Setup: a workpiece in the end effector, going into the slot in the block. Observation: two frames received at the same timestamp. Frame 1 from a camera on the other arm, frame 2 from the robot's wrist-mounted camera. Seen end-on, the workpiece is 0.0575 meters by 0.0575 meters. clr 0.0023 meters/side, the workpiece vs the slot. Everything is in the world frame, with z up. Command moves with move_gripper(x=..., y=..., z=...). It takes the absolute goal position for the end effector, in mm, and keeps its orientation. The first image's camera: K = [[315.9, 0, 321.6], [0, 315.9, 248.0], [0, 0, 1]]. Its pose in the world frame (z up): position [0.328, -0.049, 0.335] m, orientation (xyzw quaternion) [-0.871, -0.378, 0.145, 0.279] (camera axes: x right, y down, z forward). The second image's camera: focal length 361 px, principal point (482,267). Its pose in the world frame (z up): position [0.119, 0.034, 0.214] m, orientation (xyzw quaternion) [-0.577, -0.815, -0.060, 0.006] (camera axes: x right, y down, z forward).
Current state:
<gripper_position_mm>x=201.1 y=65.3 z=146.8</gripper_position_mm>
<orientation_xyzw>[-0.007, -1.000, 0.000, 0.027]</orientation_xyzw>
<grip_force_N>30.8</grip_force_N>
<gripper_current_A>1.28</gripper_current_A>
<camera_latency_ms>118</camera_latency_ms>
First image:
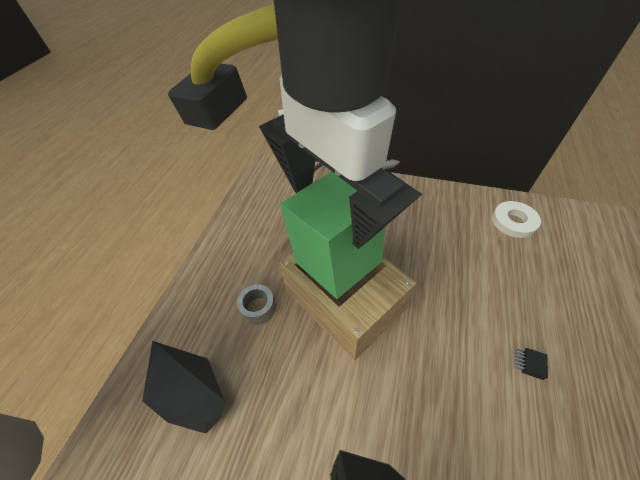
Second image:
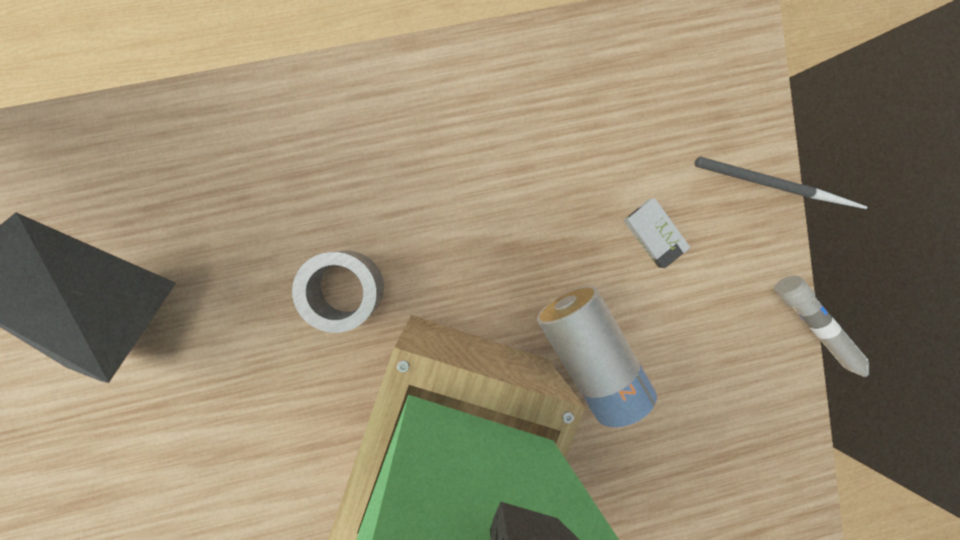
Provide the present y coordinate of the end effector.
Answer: 65.3 mm
